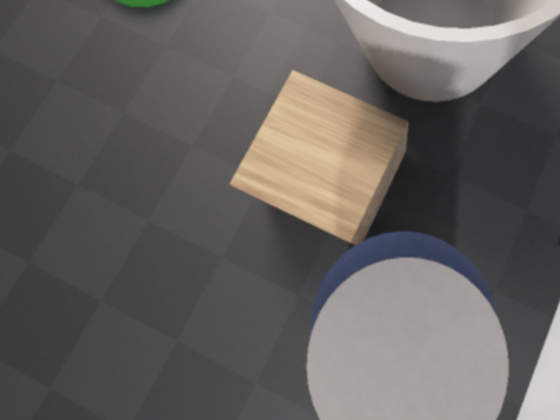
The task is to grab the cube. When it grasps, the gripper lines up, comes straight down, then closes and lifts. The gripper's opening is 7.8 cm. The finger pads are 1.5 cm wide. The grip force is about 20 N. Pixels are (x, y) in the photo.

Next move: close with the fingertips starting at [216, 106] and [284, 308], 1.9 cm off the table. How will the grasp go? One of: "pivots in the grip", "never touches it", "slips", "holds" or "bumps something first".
slips
